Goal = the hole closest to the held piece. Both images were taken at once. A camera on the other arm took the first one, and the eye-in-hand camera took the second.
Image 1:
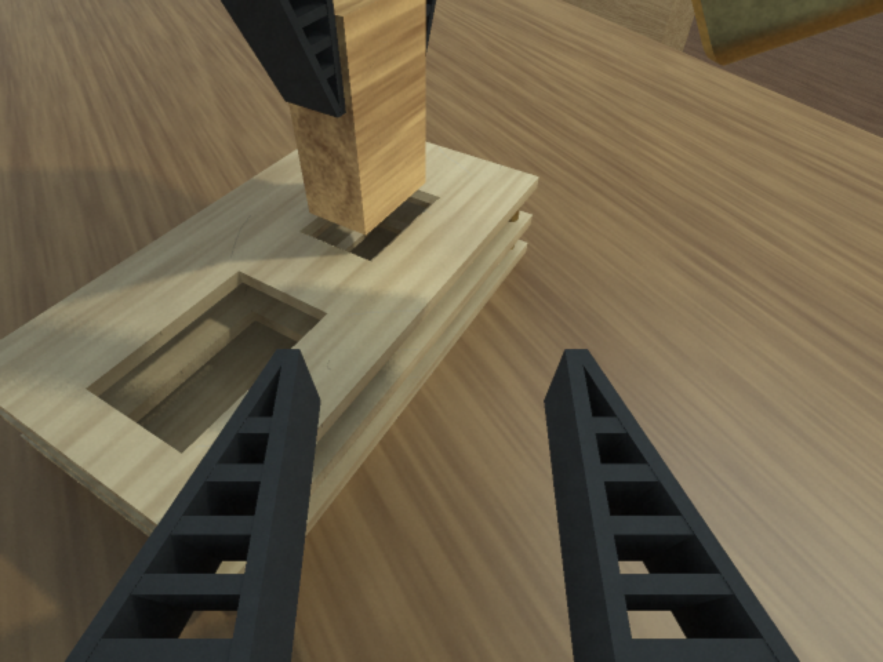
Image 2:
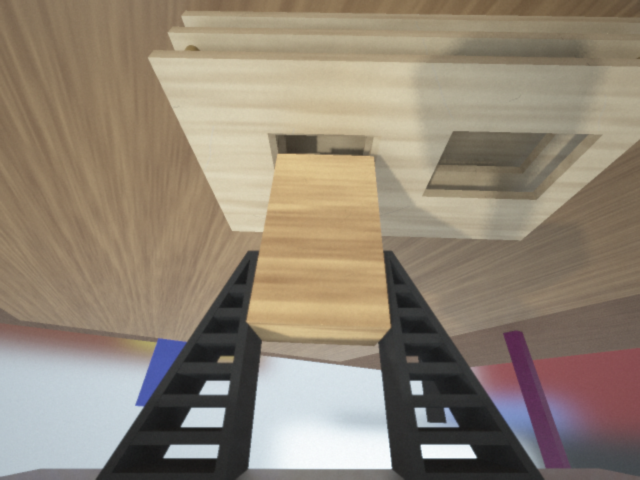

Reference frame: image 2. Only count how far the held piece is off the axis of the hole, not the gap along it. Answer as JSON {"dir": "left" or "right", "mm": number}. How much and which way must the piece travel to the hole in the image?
{"dir": "left", "mm": 0.6}

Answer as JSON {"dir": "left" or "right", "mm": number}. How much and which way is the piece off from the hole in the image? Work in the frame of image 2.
{"dir": "right", "mm": 0.6}

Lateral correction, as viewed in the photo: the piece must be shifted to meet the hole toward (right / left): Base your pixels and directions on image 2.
Left
